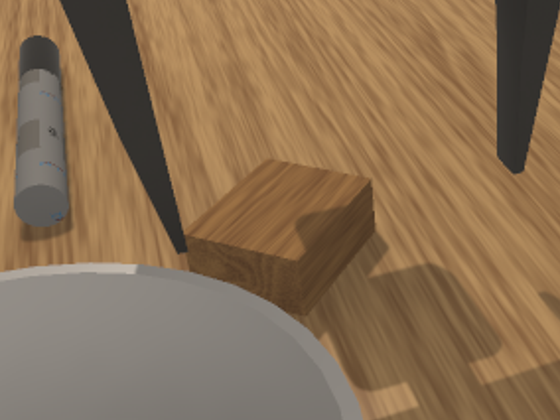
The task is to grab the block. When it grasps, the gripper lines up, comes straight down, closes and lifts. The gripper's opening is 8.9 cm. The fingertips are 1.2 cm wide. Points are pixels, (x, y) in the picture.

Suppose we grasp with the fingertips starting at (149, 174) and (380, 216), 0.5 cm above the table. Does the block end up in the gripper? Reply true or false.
false
